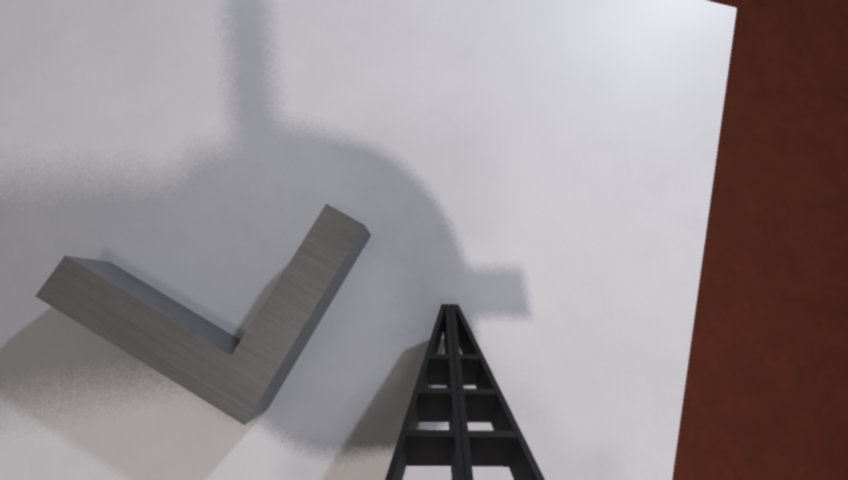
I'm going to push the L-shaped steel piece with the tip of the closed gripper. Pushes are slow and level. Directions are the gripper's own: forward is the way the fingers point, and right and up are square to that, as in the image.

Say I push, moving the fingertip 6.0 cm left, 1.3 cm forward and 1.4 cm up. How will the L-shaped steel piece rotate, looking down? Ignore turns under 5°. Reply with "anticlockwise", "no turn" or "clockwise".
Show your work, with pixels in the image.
The push goes from (448, 316) to (287, 263).
In the image, it goes mostly left.
The center of mass is at (228, 315).
The push's line passes above the center of mass.
Pushing left, above the center of mass, turns it counterclockwise.
Answer: anticlockwise
